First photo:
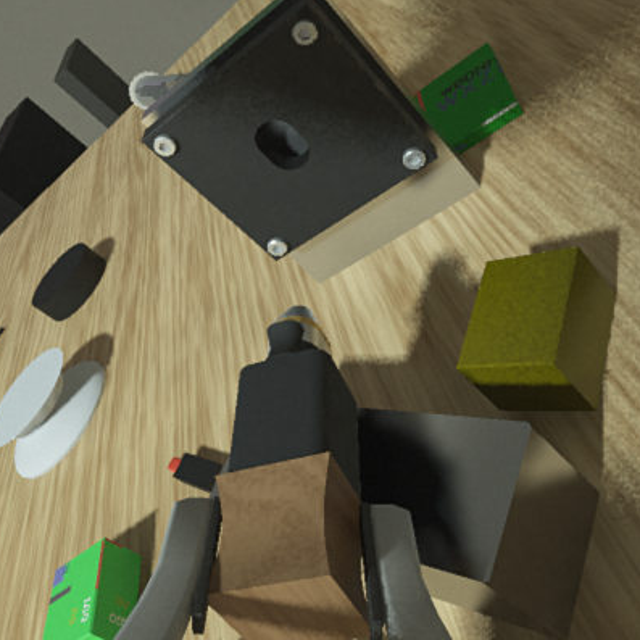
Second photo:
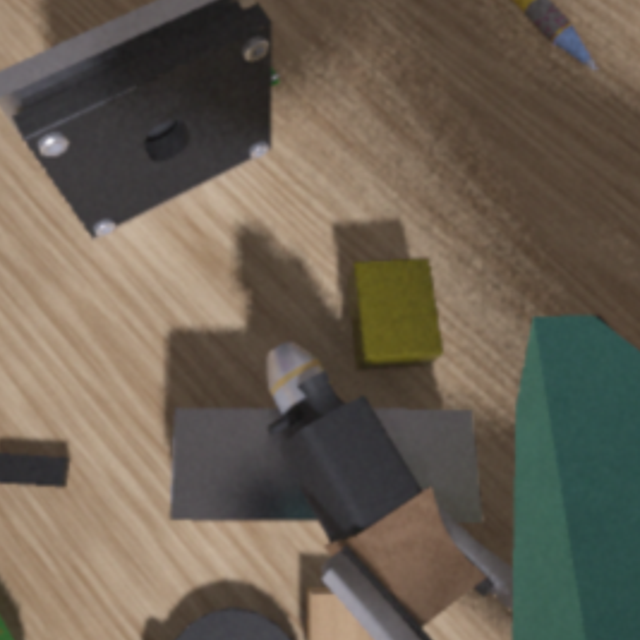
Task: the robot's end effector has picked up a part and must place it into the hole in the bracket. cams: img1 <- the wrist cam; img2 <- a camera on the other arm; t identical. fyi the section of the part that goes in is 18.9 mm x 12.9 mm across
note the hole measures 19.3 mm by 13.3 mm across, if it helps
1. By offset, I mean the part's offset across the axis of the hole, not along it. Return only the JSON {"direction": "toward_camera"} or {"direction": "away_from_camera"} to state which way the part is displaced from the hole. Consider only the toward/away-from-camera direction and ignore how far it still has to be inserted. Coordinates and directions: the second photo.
{"direction": "away_from_camera"}

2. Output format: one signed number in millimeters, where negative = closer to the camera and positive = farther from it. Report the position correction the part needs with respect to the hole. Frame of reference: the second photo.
-11.9

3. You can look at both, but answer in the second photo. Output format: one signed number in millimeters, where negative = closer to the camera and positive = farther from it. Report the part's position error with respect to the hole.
11.9
